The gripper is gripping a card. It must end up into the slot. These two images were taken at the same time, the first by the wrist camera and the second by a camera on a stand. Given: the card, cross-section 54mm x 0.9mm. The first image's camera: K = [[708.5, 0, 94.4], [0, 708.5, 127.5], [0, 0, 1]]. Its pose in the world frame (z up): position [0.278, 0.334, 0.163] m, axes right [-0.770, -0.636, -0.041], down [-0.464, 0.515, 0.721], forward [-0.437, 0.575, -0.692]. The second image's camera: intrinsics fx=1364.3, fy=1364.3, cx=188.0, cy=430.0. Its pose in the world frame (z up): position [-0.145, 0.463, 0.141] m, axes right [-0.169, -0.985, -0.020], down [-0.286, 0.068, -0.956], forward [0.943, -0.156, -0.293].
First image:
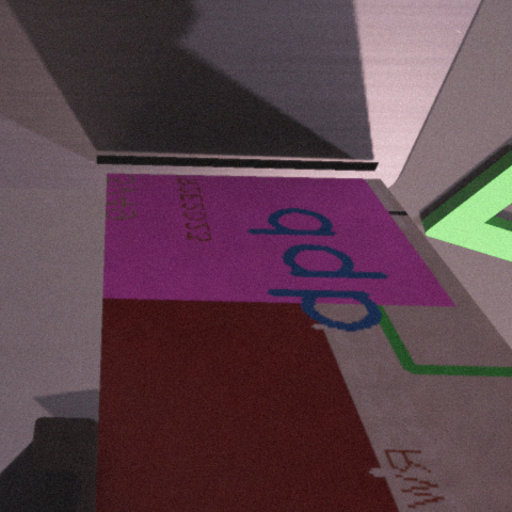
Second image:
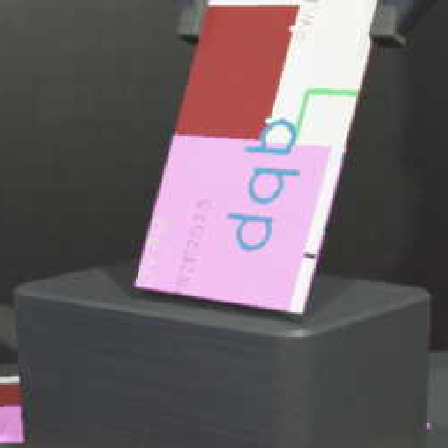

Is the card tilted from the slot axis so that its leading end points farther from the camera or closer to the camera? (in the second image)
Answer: Closer
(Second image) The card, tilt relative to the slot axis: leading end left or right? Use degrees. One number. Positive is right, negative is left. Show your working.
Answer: Leading end at (214, 299)
50 mm back along its center line: (264, 109)
If it were straight, that would be at (211, 96)
The difference has a component of 53.5 px right
At about 4.04 px/mm, that's 53.5 / 4.04 = 13.2 mm
Its tail end leans asin(13.2 / 50) = 15° that way, so its leading end points left
Answer: -15
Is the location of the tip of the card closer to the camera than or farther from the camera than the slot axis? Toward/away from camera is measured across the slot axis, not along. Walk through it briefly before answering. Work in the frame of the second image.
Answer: The second image: leading end at (214, 299), slot at (213, 309)
The first image: leading end at (242, 177), slot at (235, 163)
Let g be the gap along the axis, d the offset away from the second image's camera, and s the offset to the right in the second image
s ≈ 0.2 mm
In the second image it looks 2.4 mm out along the axis: 0.98 g + 0.21 d = 2.4
In the first image it looks 3.0 mm out along the axis: 0.76 g - 0.58 d - 0.3 s = 3.0
Solving: g = 2.8 mm, d = -1.6 mm
Answer: Closer
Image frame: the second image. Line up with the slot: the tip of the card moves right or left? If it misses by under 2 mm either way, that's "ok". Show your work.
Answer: Leading end at (214, 299), slot at (213, 309)
Gap along the axis ≈ 2.8 mm
Pushed straight in, it lands at (214, 310)
Its miss has a component of 1.0 px right
Scale that way ≈ 3.94 px/mm
Offset = 1.0 / 3.94 = 0.3 mm
Answer: ok
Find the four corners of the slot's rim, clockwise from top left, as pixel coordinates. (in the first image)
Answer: (96, 154), (379, 162), (375, 171), (96, 164)
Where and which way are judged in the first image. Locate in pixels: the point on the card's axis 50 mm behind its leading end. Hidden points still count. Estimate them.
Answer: (303, 343)
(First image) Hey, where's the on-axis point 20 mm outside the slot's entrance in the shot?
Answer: (246, 246)
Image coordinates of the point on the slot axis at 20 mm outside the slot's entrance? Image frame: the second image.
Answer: (212, 230)
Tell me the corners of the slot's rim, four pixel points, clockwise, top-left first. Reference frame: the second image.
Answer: (129, 297), (136, 295), (306, 321), (300, 324)
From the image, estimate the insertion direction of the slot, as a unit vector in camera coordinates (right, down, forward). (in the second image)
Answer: [0.02, 0.96, 0.29]
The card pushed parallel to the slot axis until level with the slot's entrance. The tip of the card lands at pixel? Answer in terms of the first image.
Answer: (241, 166)
